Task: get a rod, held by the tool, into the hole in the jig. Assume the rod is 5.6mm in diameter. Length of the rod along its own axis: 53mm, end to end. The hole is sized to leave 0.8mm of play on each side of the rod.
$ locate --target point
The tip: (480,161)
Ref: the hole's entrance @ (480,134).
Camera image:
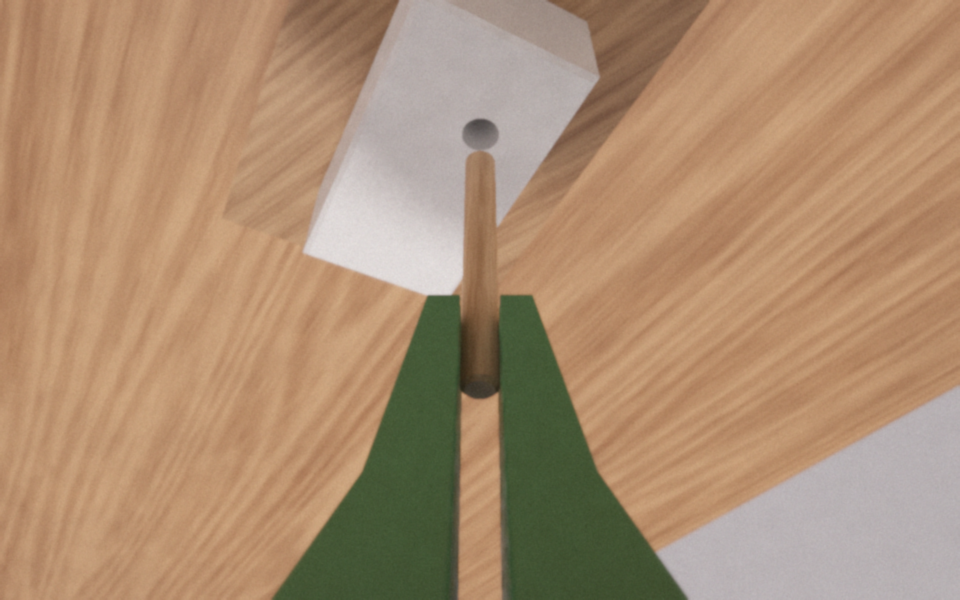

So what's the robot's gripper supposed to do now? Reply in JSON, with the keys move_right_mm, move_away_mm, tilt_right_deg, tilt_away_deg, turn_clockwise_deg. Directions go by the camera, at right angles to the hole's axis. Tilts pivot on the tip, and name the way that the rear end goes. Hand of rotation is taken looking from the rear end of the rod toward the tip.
{"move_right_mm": 0.0, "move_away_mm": 0.0, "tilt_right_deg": 0, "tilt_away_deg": 0, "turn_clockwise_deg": 0}
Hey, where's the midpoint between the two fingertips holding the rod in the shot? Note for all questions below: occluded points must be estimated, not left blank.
(479,332)
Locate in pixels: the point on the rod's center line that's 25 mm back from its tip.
(480,252)
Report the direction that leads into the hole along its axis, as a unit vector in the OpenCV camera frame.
[0.00, -0.72, 0.69]
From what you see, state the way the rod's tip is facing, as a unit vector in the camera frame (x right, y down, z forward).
[0.00, -0.72, 0.69]
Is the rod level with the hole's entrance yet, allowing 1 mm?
No
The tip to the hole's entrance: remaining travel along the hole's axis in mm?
8.8 mm
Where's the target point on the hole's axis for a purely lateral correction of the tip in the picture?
(480,161)
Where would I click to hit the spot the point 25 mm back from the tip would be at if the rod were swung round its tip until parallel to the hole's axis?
(480,252)
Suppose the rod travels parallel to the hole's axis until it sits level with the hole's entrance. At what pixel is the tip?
(480,134)
